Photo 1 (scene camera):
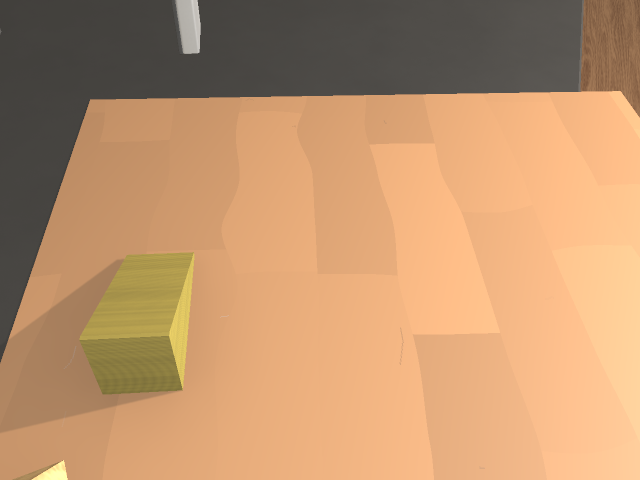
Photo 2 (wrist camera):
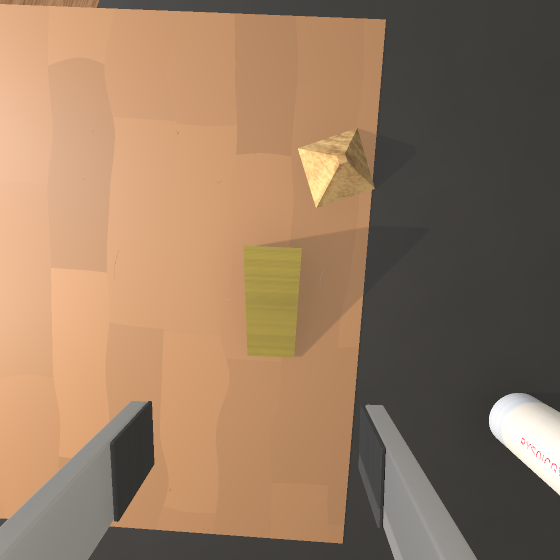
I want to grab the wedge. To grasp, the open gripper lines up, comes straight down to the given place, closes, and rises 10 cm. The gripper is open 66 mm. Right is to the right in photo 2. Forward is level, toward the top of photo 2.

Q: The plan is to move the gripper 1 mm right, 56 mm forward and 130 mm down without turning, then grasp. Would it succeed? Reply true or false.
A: true

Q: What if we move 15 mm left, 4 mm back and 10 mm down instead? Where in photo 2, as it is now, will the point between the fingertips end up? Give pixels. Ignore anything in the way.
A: (215, 427)
